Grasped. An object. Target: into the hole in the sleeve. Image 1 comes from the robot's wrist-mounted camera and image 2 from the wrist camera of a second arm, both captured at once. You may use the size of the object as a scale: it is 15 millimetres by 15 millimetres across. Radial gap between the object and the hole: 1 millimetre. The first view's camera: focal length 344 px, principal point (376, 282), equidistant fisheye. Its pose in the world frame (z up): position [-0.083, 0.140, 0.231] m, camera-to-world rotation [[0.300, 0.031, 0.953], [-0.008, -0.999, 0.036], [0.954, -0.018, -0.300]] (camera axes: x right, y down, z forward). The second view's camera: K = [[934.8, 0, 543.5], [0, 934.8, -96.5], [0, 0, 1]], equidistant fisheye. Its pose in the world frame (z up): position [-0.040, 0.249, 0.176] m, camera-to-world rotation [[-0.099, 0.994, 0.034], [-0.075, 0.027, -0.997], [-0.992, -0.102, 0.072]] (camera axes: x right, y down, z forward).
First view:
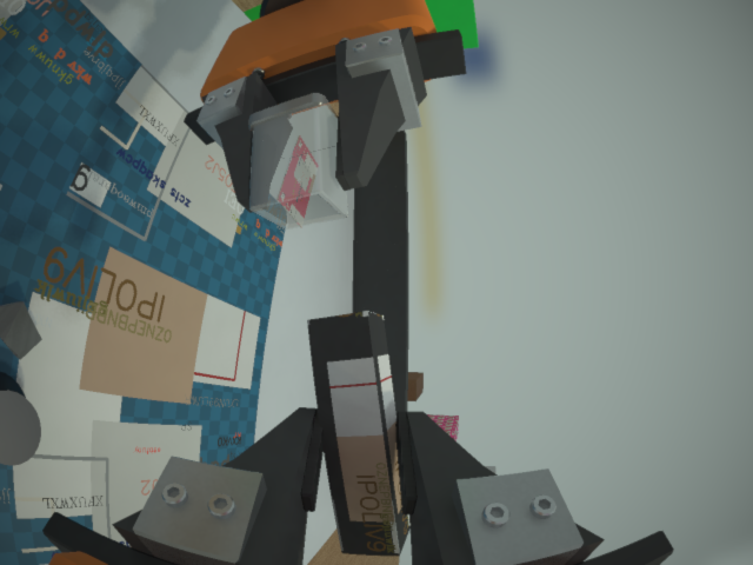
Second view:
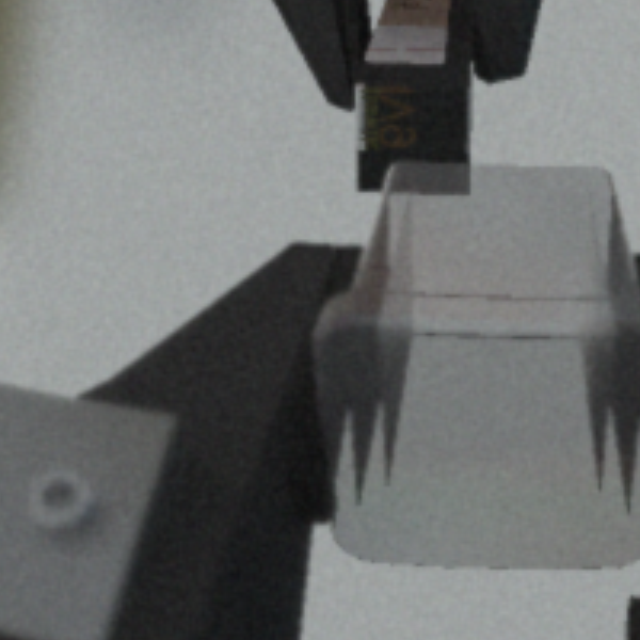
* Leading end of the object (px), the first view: (347, 317)
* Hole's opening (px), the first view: (300, 213)
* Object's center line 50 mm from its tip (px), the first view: (372, 506)
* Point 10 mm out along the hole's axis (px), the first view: (302, 247)
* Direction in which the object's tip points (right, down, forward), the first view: [-0.12, -0.97, 0.20]
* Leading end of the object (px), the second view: (413, 143)
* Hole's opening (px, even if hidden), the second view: (498, 261)
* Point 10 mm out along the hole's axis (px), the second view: (499, 217)
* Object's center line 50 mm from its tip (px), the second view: (430, 31)
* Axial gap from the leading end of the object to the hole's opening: 30.0 mm
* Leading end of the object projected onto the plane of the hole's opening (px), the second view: (383, 253)
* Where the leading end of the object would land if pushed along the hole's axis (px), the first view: (338, 204)
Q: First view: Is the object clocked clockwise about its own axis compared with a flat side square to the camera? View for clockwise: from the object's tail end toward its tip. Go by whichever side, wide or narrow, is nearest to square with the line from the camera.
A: No
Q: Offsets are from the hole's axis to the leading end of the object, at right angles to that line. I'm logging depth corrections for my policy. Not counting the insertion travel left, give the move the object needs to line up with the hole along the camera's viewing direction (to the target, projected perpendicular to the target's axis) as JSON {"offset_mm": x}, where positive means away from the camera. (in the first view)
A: {"offset_mm": 4.6}
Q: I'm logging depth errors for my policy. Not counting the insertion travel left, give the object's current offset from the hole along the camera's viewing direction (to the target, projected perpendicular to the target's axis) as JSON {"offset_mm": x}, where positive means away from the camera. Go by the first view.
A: {"offset_mm": -4.6}
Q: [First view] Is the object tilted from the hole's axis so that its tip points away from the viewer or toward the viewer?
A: Away
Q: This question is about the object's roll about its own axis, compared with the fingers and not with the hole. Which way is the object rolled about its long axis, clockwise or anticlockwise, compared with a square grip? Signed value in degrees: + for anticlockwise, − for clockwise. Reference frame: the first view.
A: +17.2
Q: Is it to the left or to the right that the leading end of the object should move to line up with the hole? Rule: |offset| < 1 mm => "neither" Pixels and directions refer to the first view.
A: Left
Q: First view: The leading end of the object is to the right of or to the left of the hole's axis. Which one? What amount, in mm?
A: Right, 10.4 mm
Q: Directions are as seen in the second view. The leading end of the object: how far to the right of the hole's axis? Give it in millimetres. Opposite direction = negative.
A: -11.4
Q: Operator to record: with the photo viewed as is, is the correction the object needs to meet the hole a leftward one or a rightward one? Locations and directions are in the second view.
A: Rightward
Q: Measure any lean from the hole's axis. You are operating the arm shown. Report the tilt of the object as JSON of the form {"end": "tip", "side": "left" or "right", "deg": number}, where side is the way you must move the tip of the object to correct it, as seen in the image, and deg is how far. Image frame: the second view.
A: {"end": "tip", "side": "left", "deg": 2.5}
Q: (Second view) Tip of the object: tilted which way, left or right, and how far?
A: 2.5° to the right
